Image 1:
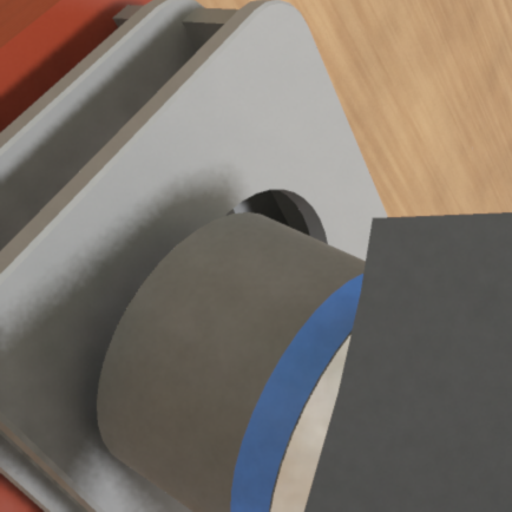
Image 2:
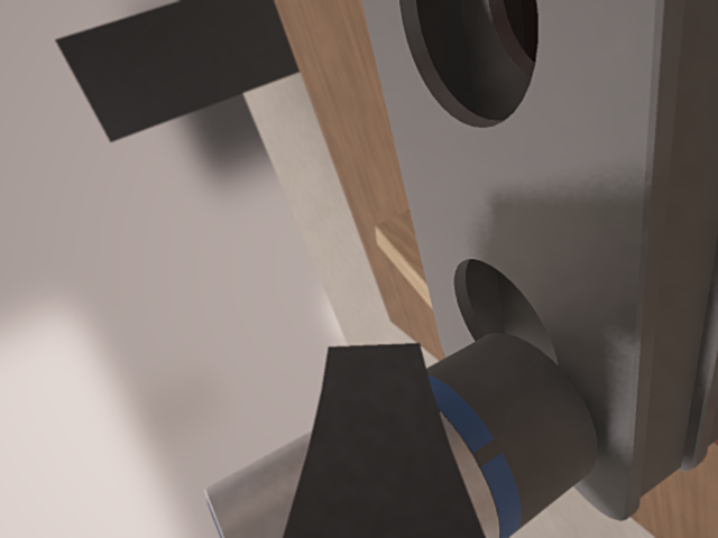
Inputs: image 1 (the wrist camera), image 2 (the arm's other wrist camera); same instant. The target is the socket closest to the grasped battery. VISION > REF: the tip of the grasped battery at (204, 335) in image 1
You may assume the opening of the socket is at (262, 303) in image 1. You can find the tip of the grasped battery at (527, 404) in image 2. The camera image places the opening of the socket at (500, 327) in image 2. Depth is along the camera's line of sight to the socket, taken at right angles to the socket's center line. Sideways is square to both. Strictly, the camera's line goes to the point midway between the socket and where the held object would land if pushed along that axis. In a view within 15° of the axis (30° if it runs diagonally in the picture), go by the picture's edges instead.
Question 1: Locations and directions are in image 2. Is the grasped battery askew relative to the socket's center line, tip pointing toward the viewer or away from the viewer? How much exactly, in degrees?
11° away
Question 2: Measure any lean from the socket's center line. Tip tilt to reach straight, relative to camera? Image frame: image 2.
11° toward the camera.
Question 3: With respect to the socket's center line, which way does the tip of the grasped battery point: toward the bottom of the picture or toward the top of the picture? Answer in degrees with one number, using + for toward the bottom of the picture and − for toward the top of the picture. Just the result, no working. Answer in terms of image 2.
0
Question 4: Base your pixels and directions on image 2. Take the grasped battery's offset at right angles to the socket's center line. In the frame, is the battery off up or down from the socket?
down
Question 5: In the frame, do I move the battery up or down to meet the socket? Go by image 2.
up
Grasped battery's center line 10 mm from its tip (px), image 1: (281, 378)
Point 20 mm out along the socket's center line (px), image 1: (412, 343)
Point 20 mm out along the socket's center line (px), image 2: (403, 384)
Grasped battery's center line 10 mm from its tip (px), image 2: (483, 433)
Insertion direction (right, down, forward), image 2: [0.87, -0.43, 0.24]
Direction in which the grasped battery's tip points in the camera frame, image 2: [0.84, -0.34, 0.41]
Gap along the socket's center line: 3.4 mm
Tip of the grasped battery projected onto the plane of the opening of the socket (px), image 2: (543, 394)
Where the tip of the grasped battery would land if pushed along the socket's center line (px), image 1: (179, 327)
